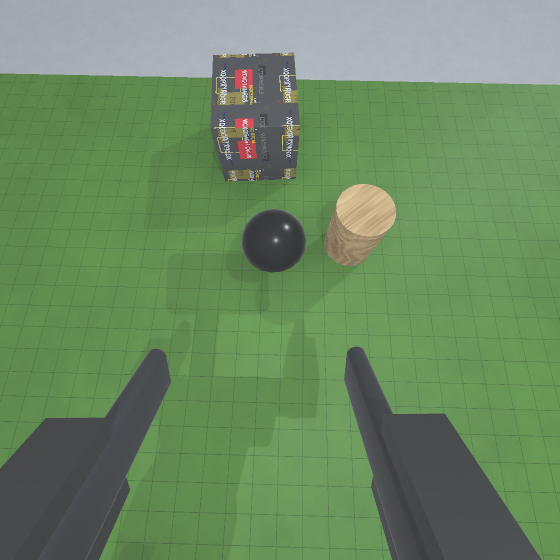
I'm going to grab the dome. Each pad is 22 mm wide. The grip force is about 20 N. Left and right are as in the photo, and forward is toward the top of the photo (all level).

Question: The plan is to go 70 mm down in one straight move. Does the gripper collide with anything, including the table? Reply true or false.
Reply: false
